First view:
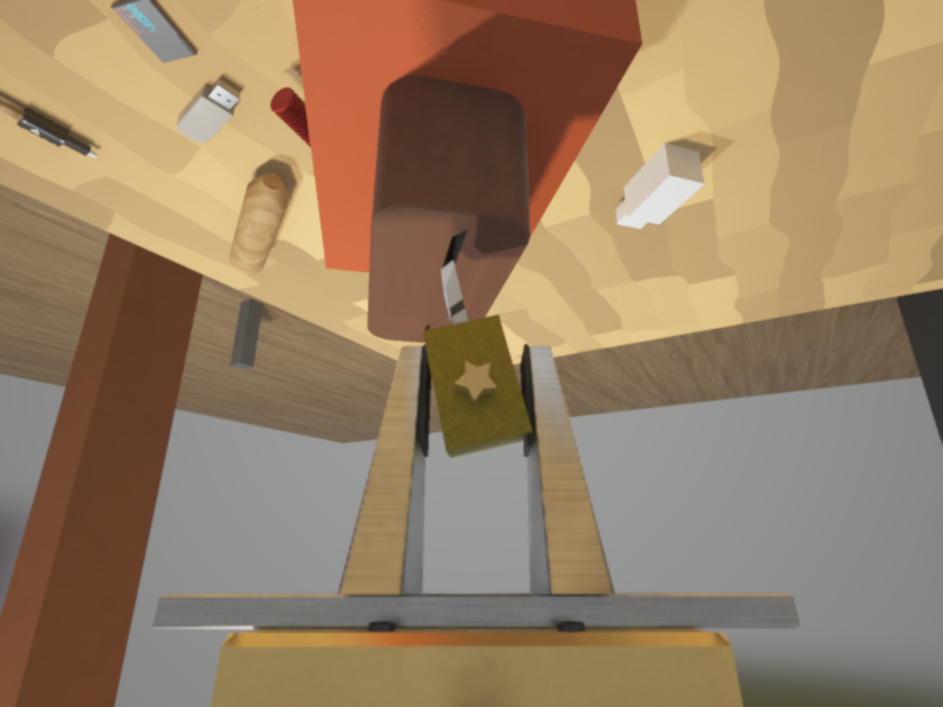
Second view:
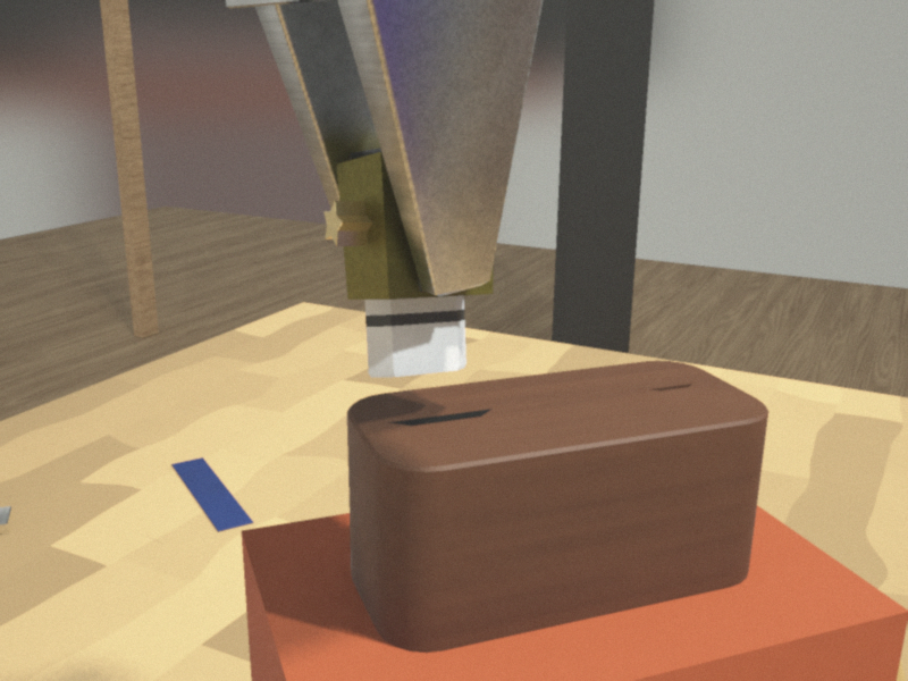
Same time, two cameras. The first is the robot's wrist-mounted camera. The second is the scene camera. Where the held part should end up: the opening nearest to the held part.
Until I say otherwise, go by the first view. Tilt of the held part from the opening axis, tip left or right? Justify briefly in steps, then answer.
Tip at (448, 280)
30 mm back along its center line: (473, 387)
If it were straight, that would be at (446, 387)
The difference has a component of 27.4 px right
At about 3.96 px/mm, that's 27.4 / 3.96 = 6.9 mm
Its rear end leans asin(6.9 / 30) = 13° that way, so its tip points left
Final answer: left
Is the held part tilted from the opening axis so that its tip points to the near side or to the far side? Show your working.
If it were straight, the held part would be seen about 62° from end-on
It's seen about 67° from end-on
Its rear end leans 67 - 62 = 5° to the far side, so its tip points to the near side
Final answer: near side
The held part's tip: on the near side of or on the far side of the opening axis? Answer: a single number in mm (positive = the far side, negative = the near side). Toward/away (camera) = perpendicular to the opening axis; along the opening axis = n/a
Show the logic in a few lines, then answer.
The first view: tip at (448, 280), opening at (453, 252)
The second view: tip at (423, 373), opening at (443, 418)
Let g be the gap along the axis, d the offset away from the first view's camera, and s the offset to the right in the first view
s ≈ -1.1 mm
In the first view it looks 7.3 mm out along the axis: 0.86 g + 0.52 d = 7.3
In the second view it looks -4.5 mm across the axis (right is positive): 0.87 d - 0.49 s = -4.5
Solving: g = 12.0 mm, d = -5.8 mm
Final answer: -5.8
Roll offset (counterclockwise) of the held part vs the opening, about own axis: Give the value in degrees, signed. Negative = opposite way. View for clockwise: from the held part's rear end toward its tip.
12
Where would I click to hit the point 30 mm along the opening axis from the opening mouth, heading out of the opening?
(451, 350)
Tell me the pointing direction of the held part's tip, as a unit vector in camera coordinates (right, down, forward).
[-0.23, -0.94, 0.24]
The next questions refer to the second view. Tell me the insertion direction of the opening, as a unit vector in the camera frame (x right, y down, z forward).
[-0.01, 0.95, 0.31]
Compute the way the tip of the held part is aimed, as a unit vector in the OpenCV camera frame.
[0.04, 1.00, 0.07]
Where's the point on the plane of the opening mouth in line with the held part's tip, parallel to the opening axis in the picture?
(423, 424)
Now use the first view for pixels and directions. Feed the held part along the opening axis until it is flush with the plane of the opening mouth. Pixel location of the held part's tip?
(449, 241)
